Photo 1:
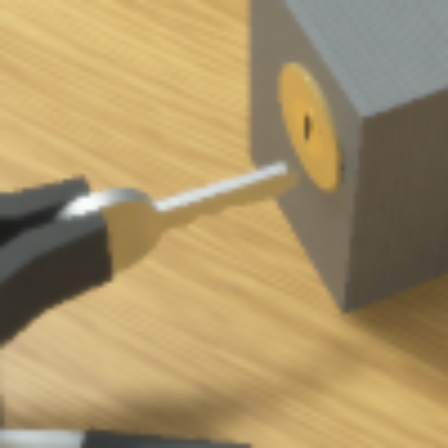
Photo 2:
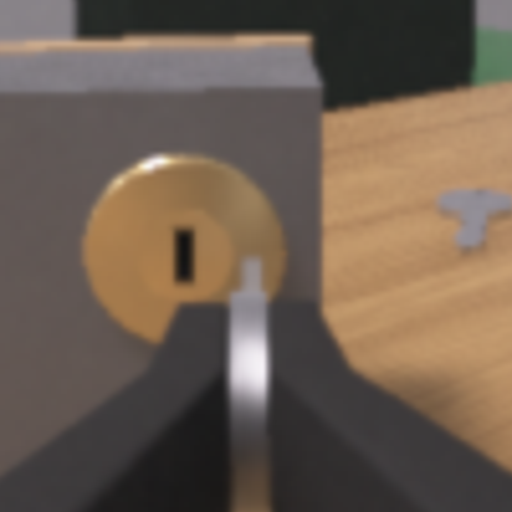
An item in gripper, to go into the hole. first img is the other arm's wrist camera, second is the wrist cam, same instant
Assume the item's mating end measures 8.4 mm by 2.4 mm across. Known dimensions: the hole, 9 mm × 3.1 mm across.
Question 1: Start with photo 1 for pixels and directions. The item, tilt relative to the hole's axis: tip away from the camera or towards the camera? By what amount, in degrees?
Away, 1 degree
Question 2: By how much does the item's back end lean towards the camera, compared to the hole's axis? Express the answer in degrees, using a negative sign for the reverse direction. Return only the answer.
1
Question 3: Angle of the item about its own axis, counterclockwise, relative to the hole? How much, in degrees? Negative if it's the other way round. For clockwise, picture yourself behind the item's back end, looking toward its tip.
0
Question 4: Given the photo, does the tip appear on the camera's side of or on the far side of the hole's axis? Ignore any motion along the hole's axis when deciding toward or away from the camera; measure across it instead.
Camera's side
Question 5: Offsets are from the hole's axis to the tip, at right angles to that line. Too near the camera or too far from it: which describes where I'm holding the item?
Too near the camera.
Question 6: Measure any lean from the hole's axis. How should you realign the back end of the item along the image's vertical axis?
Tilt it down
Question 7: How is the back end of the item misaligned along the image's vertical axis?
Tilted up
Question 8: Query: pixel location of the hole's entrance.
(307, 128)
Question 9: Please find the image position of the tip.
(296, 174)
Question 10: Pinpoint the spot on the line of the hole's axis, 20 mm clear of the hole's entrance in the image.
(225, 157)
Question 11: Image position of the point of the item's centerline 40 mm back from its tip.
(123, 229)
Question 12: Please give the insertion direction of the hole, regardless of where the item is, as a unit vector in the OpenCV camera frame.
[0.91, -0.28, 0.30]
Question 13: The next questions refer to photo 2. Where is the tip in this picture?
(252, 280)
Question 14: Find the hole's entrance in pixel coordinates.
(184, 256)
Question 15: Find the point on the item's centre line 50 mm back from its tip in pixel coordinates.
(250, 437)
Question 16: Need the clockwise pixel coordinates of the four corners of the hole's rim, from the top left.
(172, 227), (193, 226), (195, 284), (175, 285)
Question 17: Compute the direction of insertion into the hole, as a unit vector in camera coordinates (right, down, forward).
[-0.01, -0.19, 0.98]
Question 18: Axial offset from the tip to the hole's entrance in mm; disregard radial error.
7.5 mm
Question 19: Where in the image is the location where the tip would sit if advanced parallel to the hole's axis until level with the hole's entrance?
(252, 262)
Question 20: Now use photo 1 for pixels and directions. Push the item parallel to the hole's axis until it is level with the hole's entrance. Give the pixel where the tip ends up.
(327, 163)
